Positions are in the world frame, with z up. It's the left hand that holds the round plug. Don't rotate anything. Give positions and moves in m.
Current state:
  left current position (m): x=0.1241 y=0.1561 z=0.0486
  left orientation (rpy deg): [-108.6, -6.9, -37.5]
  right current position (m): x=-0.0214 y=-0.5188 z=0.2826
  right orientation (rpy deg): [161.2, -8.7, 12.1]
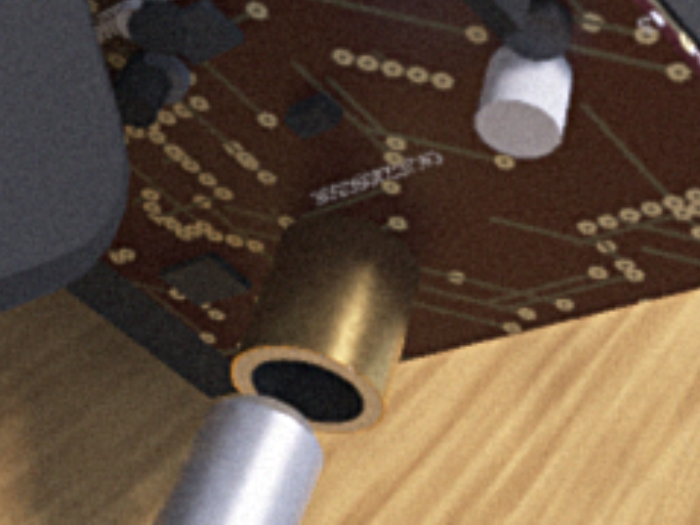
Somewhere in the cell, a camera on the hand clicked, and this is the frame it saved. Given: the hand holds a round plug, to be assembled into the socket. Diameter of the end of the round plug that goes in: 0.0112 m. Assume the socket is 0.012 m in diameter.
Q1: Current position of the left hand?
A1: x=0.1241 y=0.1561 z=0.0486
